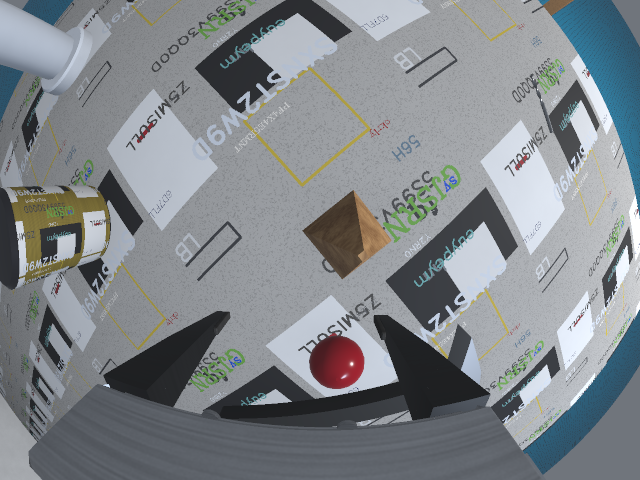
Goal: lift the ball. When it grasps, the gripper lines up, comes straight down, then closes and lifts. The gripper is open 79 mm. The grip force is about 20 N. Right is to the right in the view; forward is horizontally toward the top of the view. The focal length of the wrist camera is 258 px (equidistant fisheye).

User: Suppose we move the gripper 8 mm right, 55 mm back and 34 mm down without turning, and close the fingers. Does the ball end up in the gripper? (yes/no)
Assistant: yes

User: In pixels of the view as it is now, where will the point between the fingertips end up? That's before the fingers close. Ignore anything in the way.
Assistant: (316, 362)

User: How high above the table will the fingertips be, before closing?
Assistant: 24 mm

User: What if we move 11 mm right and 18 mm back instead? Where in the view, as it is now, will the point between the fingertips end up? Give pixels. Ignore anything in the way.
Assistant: (321, 346)

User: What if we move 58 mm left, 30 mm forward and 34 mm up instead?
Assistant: (161, 280)

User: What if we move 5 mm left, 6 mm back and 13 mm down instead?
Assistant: (293, 317)

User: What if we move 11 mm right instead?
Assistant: (320, 318)
